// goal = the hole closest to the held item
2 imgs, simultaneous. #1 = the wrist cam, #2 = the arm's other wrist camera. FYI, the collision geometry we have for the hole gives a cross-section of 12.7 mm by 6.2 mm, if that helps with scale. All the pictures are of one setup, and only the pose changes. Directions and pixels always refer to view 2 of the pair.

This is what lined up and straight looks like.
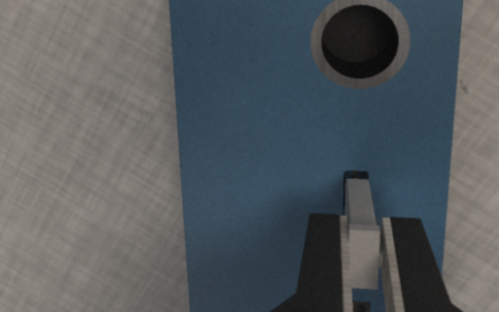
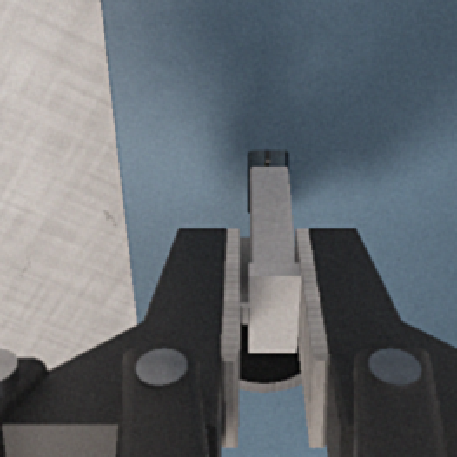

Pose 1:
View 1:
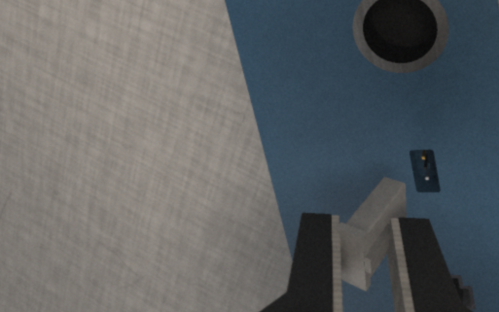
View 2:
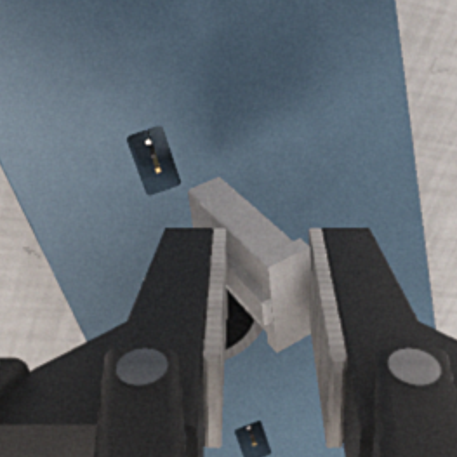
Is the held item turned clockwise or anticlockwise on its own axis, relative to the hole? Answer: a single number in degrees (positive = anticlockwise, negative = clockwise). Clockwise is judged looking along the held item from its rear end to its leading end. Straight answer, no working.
-8.7
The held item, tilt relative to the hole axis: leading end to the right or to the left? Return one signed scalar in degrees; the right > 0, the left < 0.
-17.7
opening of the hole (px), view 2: [154, 161]
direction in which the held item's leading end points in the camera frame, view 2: [-0.53, -0.30, 0.79]

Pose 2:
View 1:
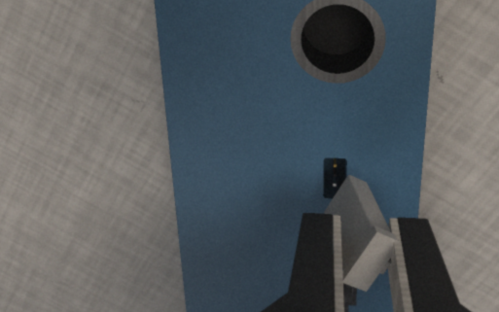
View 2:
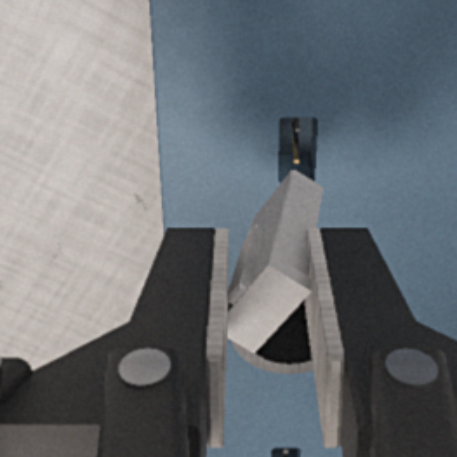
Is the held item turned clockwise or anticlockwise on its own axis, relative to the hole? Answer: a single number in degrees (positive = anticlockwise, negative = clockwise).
-30.3
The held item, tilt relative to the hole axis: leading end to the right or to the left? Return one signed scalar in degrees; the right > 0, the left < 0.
11.6
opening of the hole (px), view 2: [297, 151]
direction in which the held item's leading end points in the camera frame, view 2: [0.20, -0.43, 0.88]

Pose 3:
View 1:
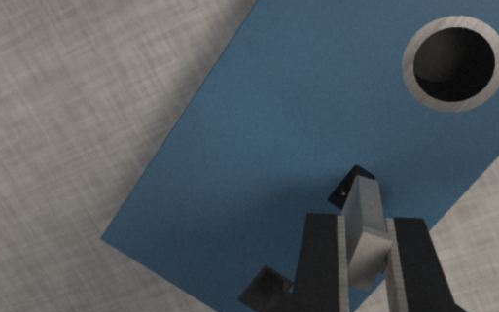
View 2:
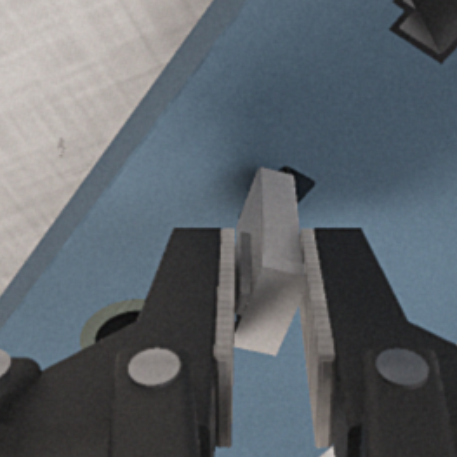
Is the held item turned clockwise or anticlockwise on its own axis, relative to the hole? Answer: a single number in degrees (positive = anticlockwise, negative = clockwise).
17.4
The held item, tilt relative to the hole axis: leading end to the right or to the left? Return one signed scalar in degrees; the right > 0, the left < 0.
-0.4
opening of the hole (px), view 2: [276, 200]
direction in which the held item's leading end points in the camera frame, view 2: [0.00, -0.44, 0.90]

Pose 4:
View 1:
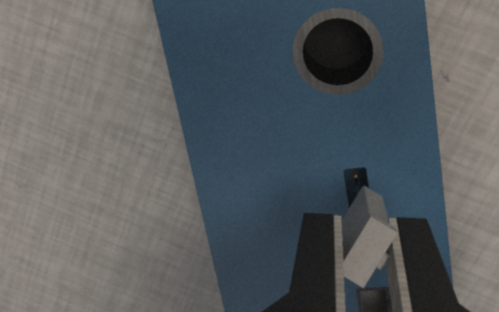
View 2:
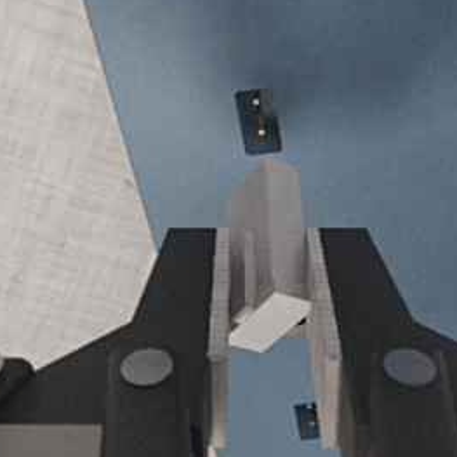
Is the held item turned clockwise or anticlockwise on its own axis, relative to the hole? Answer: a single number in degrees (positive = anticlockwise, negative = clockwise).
-37.6
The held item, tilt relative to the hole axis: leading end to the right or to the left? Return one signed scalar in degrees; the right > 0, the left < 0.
-0.9
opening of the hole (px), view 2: [258, 122]
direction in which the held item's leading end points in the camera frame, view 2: [-0.02, -0.67, 0.75]
